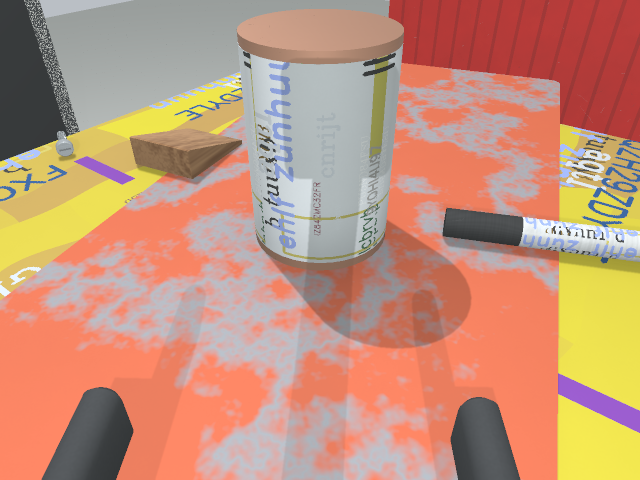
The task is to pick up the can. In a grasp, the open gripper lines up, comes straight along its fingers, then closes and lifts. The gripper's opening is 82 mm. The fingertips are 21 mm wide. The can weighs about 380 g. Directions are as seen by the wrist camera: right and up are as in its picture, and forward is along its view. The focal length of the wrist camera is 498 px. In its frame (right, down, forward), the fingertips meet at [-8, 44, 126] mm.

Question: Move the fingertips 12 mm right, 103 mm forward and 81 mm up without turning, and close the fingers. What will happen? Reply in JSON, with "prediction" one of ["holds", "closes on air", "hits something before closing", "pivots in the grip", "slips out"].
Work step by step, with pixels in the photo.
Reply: Open fingertips: [240, 159] and [419, 161]
Their height above the table: 59 mm
Way in: clear.
The fingers overlap it by 9 mm from their tips.
They meet a corner or a slope.
That's too steep for friction to hold.
Answer: {"prediction": "slips out"}

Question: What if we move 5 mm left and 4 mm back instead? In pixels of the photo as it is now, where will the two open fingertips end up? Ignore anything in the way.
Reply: [104, 415] and [437, 425]

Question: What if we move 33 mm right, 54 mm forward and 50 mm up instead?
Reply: [277, 220] and [505, 224]

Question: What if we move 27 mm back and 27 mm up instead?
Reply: [77, 324] and [490, 334]

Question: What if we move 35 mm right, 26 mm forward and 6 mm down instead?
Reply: [276, 398] and [545, 406]
